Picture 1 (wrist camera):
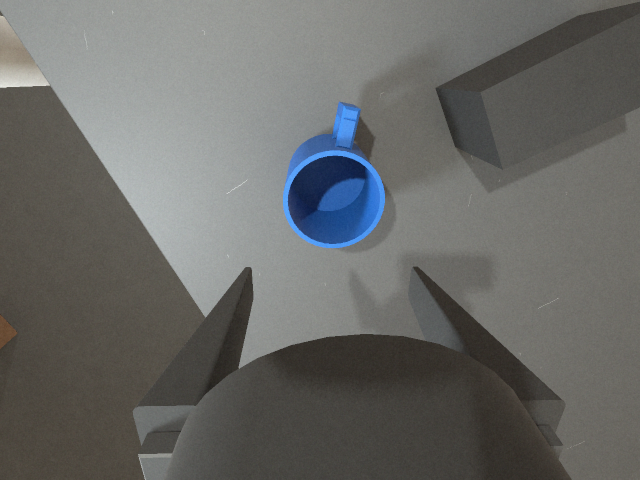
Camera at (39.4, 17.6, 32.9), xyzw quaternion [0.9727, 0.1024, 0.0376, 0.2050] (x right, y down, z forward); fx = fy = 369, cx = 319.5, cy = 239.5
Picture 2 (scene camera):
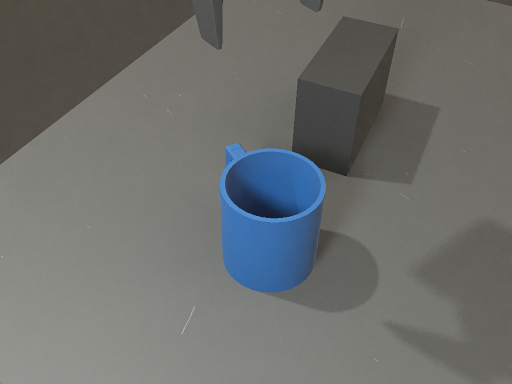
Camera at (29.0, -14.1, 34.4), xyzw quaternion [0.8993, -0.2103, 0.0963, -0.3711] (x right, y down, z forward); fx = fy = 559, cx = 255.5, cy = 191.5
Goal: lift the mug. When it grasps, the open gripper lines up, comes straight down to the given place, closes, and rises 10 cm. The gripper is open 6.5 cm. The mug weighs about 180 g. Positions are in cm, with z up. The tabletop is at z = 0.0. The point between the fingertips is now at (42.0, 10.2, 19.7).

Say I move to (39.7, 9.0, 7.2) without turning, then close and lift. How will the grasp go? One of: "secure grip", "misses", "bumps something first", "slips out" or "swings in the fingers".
secure grip

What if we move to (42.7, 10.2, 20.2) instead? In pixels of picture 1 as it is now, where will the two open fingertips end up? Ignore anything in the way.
(269, 293) and (430, 292)

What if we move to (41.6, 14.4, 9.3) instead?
(279, 138) and (383, 139)

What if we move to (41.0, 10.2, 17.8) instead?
(236, 257) and (378, 257)
